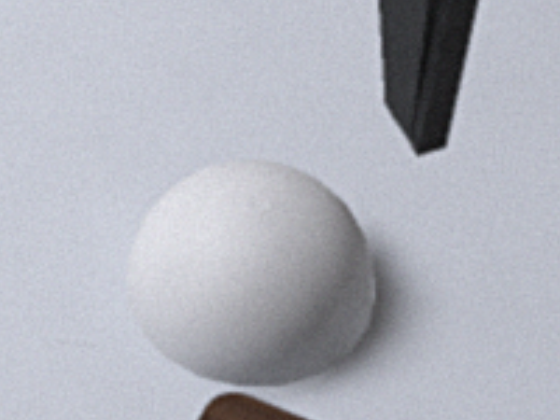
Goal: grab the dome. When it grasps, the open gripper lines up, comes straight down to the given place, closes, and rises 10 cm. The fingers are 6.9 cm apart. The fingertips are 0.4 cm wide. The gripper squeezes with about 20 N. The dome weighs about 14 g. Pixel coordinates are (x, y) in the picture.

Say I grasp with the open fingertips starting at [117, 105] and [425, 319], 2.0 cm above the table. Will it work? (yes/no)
no
